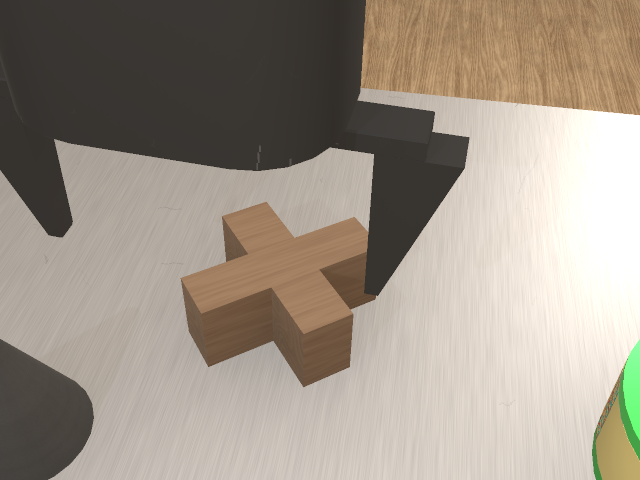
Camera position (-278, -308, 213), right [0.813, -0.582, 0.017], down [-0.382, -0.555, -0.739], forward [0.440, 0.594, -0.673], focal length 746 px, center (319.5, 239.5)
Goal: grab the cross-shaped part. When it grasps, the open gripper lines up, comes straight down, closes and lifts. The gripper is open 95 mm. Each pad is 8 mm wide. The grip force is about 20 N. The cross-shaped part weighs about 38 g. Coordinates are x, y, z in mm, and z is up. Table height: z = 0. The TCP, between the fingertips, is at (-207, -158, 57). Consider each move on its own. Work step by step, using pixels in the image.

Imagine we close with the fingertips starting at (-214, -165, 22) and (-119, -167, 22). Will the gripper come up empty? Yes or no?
Open fingertips: (213, 355) and (434, 245)
Their height above the table: 22 mm
Way in: clear.
The fingers overlap it by 7 mm from their tips.
Width at the pads: 19 mm
Once gripped, the pads press on it head-on.
Weight: about 38 g
Center of mass: (283, 289), 19 mm horizontally from the middle of where it's gripped
The pads can hold that.
Answer: No

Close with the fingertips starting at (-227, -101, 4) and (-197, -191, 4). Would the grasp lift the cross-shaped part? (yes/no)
Open fingertips: (103, 292) and (301, 418)
Their height above the table: 4 mm
Way in: clear.
The fingers overlap it by 24 mm from their tips.
They meet a corner or a slope.
That's too steep for friction to hold.
Answer: no

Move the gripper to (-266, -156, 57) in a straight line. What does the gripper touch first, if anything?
Path of the gripper's tip: (211, 257) to (18, 337)
Height above the table: 57 mm to 57 mm
Nothing is in the way.
Answer: Nothing

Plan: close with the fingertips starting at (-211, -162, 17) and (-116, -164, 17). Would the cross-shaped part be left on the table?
Open fingertips: (218, 355) and (434, 248)
Their height above the table: 17 mm
Way in: clear.
The fingers overlap it by 12 mm from their tips.
Width at the pads: 45 mm
Once gripped, the pads press on it about 5° from head-on.
Weight: about 38 g
Center of mass: (283, 289), 16 mm horizontally from the middle of where it's gripped
The pads can hold that.
Answer: No.

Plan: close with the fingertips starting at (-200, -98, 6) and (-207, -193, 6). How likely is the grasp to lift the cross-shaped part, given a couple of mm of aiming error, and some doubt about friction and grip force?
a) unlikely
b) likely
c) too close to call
Open fingertips: (164, 257) and (278, 434)
Their height above the table: 6 mm
Way in: clear.
The fingers overlap it by 22 mm from their tips.
Width at the pads: 18 mm
Once gripped, the pads press on it head-on.
Weight: about 38 g
Center of mass: (283, 289), 29 mm horizontally from the middle of where it's gripped
The pads can hold that.
Answer: b
